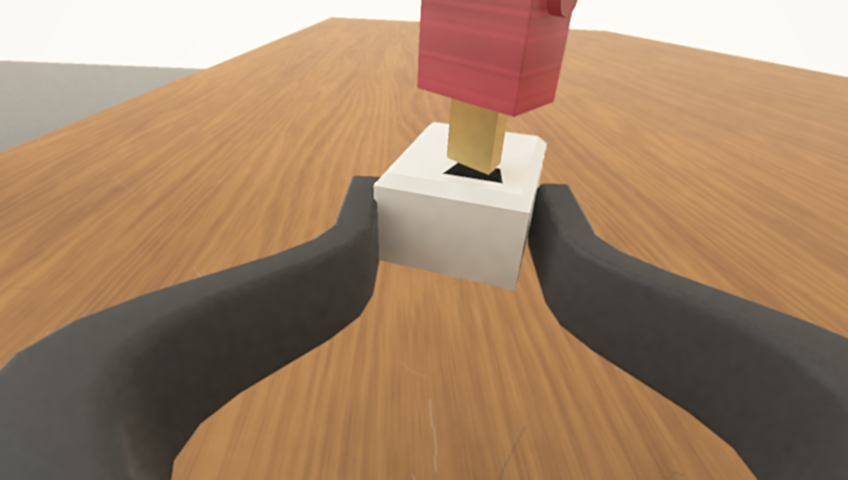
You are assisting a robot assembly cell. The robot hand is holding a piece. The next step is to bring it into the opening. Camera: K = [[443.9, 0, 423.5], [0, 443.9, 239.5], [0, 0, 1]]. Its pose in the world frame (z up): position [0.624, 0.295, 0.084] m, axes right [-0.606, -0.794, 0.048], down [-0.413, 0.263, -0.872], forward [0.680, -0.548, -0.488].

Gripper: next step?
Roll the piece 24.4° anticlockwise, as seen from its back end. Then push it straight in.
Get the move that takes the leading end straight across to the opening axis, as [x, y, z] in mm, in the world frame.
[0.2, -0.4, 0.0]
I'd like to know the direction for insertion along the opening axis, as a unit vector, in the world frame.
[0.05, -0.06, -1.00]
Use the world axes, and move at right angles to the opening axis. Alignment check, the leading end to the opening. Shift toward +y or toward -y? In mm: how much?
0.4 mm -y
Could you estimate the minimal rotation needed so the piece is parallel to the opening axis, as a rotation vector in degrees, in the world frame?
[-1, 1, 0]
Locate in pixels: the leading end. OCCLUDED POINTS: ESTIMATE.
(475, 162)
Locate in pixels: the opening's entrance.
(475, 171)
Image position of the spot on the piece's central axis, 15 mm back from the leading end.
(488, 59)
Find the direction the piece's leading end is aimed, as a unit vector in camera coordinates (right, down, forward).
[-0.05, 0.83, 0.56]
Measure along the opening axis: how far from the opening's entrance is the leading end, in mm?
1.8 mm
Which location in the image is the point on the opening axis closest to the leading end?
(476, 161)
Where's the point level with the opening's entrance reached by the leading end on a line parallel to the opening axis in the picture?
(474, 172)
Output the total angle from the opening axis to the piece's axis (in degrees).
1.2
